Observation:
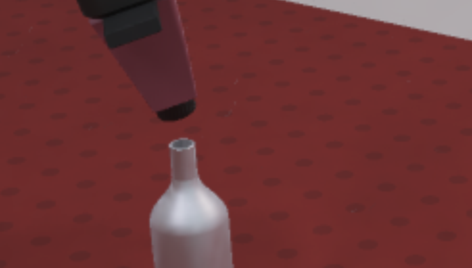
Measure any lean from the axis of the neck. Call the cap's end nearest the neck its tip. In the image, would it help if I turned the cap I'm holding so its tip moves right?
No

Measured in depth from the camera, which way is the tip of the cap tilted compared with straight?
Away from the camera

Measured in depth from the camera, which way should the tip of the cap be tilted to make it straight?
Toward the camera

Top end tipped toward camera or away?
toward
